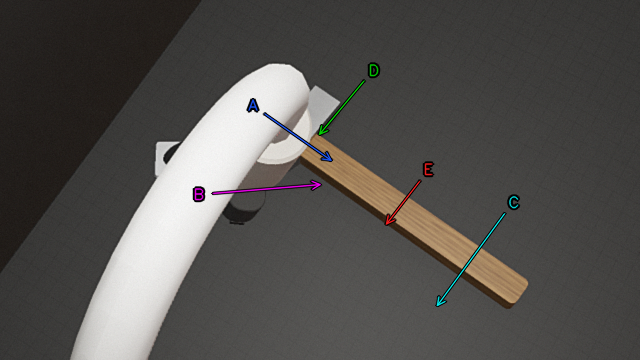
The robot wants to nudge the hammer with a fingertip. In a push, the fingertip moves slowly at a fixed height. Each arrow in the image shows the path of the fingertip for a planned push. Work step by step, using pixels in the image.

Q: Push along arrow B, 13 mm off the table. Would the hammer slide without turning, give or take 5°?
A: Center of mass: (311, 145)
Path: (212, 193) to (320, 184)
Looking along the push, its line passes 41 mm right of the center of mass.
Pushing on the right turns it counterclockwise.
Answer: No
